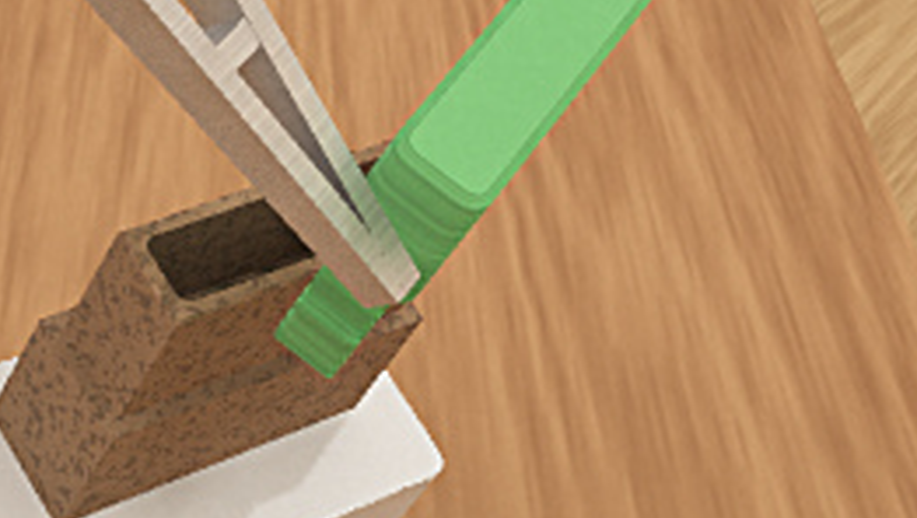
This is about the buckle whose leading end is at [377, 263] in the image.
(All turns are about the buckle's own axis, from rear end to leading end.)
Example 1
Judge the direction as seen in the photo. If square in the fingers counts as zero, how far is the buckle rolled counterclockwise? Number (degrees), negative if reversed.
0
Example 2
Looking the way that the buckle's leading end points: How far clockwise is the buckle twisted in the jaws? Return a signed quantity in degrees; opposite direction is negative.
0
